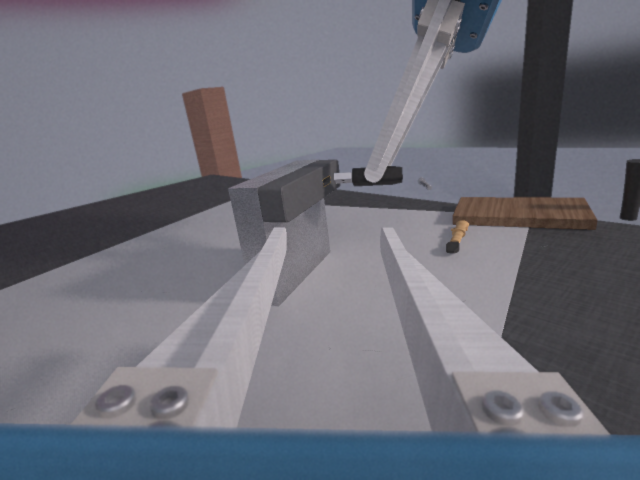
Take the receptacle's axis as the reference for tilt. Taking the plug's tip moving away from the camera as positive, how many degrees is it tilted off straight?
-15°
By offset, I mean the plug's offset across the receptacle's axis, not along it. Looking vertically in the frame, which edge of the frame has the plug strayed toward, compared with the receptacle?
The top edge
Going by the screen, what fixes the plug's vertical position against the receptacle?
Bring it lower
